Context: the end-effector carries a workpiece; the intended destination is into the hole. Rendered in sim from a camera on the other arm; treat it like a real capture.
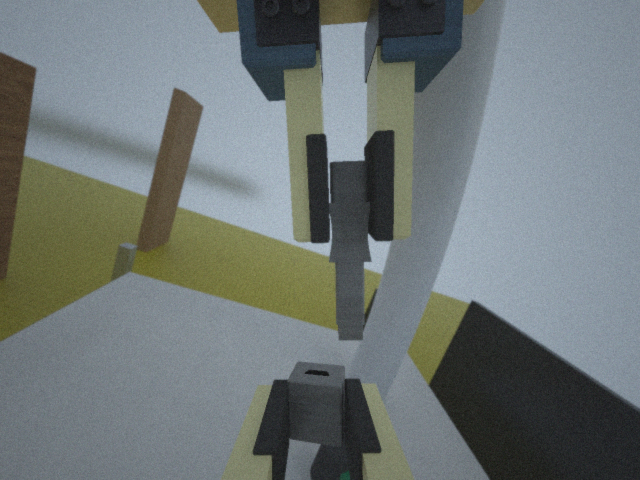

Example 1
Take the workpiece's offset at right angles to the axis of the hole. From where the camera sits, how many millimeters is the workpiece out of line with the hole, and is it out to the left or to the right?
12.7 mm, to the right
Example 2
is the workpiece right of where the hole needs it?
yes
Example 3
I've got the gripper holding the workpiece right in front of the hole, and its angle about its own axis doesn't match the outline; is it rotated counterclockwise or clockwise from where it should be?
It's rotated 8.8° counterclockwise from where it should be.
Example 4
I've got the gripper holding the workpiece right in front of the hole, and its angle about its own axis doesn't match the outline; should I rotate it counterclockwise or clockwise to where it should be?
Rotate it 8.8° clockwise.
